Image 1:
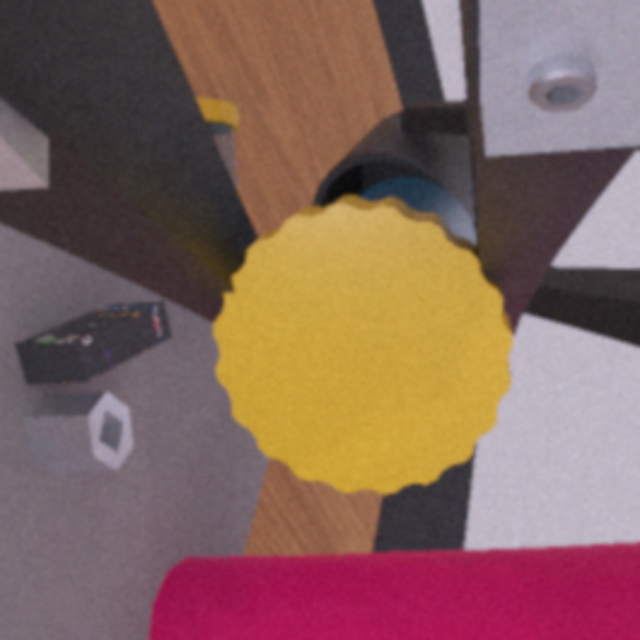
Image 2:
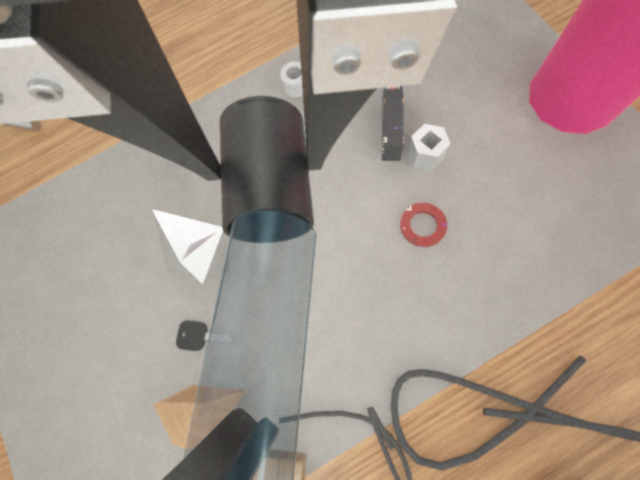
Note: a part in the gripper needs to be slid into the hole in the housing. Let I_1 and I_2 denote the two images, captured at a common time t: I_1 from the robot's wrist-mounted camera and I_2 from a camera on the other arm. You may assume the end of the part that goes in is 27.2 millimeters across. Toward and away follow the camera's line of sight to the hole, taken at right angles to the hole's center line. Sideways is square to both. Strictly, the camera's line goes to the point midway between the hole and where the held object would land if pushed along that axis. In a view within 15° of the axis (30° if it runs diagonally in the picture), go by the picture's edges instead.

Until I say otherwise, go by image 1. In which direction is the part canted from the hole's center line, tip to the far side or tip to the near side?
Far side
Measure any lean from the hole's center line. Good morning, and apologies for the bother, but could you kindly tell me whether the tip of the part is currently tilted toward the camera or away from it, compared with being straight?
Away
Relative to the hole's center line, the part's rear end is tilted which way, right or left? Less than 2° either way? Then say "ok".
ok
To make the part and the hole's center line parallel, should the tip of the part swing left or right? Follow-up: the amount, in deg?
1° right
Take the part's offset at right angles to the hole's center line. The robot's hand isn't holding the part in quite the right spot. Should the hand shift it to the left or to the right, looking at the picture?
It should shift it to the left.
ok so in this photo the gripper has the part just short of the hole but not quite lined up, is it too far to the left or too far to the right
too far to the right
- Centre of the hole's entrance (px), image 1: (385, 231)
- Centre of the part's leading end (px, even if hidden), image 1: (409, 247)
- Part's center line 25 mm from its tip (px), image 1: (401, 268)
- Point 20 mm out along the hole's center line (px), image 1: (363, 264)
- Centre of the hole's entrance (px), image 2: (269, 228)
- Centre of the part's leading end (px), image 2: (275, 230)
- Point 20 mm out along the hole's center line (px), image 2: (272, 286)
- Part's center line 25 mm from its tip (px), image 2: (263, 304)
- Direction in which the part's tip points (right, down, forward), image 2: [0.08, -0.89, 0.45]
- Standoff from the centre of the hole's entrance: 3 mm
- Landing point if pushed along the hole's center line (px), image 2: (274, 222)
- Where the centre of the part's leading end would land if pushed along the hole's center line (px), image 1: (411, 243)
